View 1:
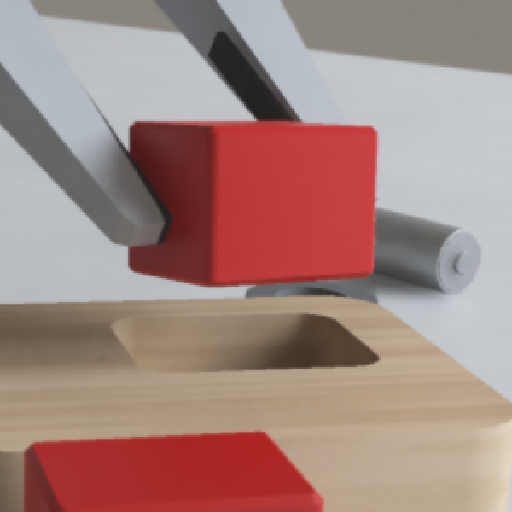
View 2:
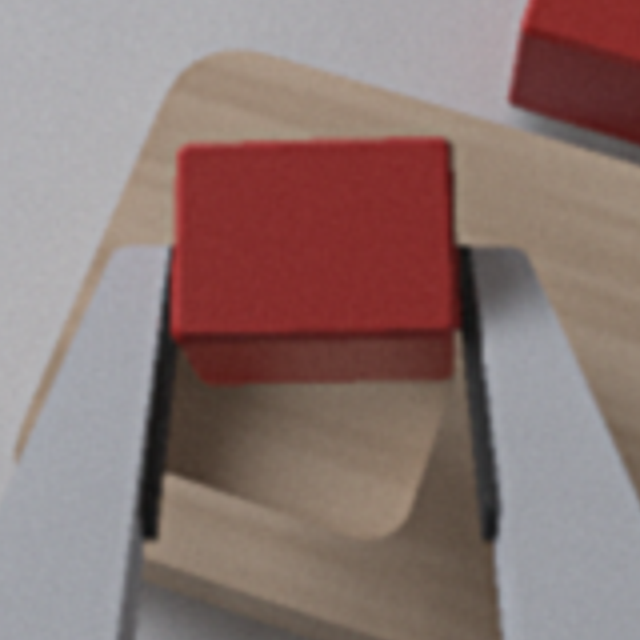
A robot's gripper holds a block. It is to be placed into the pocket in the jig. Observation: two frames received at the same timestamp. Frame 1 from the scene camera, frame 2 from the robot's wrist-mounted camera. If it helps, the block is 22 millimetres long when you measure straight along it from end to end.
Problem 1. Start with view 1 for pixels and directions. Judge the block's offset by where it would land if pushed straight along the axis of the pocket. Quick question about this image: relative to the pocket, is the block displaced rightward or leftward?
It's displaced rightward.
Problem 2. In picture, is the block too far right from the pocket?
Yes
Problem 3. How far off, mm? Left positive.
-0.7 mm
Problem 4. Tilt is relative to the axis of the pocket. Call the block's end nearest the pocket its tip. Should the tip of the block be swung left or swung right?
It should be swung left.
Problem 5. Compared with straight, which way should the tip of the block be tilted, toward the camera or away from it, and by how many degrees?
Away from the camera, 7°
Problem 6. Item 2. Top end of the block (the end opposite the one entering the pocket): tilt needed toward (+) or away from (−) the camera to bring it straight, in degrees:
7°
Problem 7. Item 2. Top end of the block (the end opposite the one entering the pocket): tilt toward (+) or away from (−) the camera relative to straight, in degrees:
-7°
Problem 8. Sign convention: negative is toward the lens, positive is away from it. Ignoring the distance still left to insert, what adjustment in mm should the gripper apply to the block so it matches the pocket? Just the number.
9.0
